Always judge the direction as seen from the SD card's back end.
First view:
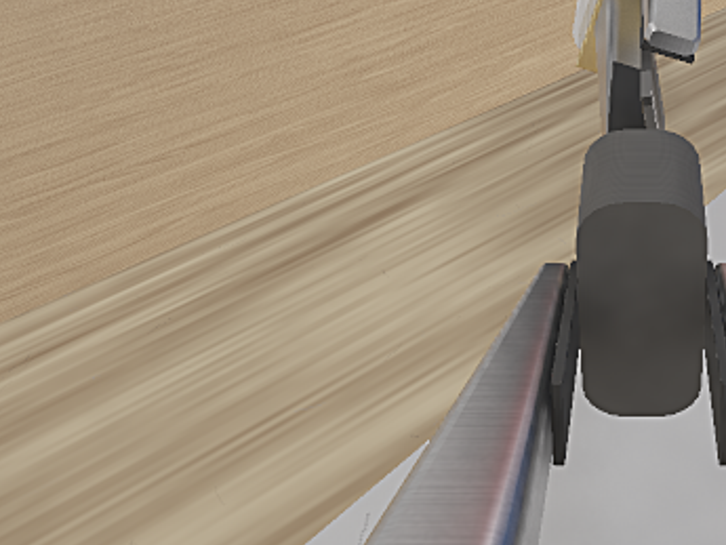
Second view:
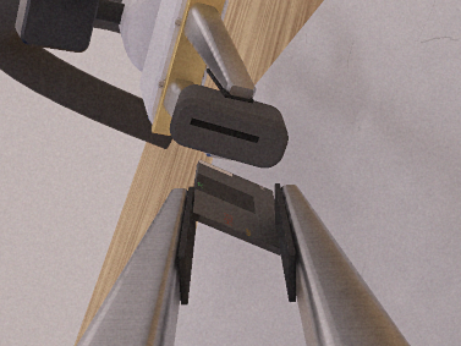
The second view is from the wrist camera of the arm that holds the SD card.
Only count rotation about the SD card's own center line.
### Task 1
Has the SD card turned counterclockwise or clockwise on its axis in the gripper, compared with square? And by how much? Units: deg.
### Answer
Clockwise, 27°
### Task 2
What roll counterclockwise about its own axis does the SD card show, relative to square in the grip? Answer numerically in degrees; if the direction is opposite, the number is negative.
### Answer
-27
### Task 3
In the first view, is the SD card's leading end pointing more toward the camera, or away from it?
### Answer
Toward
